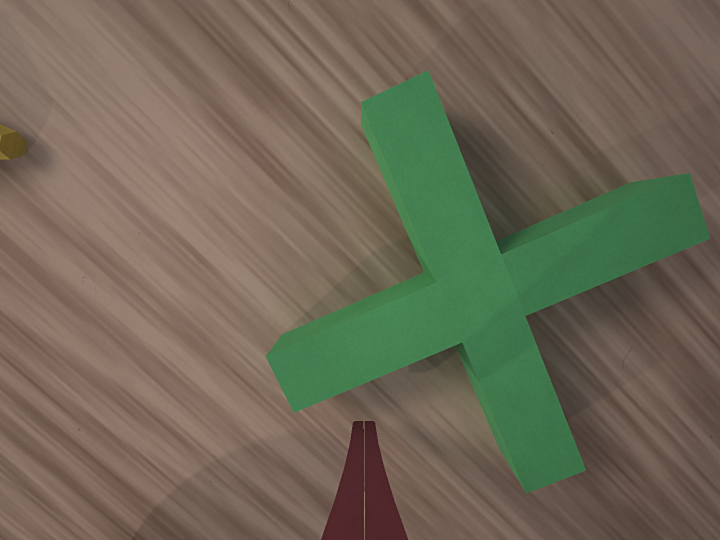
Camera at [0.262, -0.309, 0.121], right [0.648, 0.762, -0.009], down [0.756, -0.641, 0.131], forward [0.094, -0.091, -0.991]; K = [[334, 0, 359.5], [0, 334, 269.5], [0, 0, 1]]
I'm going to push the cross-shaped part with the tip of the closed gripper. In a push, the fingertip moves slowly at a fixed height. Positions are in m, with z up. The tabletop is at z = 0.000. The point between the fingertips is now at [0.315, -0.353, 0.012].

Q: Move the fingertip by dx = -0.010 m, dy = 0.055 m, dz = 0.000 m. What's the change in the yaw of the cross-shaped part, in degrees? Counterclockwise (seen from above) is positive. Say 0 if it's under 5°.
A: 0

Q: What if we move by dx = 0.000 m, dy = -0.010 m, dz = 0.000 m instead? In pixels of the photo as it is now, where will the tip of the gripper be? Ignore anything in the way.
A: [342, 442]

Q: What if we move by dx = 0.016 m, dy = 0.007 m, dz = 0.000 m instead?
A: [409, 447]

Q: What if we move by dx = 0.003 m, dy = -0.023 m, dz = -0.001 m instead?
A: [320, 468]

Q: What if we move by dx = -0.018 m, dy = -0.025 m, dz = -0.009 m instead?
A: [282, 419]
